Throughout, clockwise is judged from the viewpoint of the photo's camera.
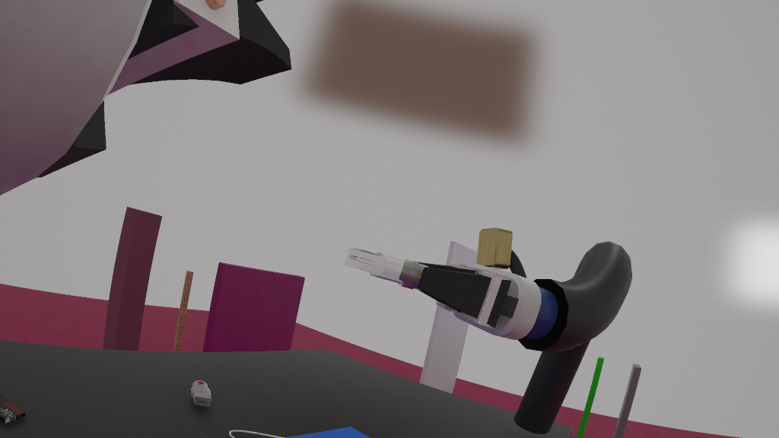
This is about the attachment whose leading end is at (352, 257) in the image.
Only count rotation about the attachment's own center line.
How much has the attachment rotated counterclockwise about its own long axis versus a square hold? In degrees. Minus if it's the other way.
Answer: +4

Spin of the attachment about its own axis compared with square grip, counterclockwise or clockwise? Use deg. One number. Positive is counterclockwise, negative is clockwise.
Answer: +4
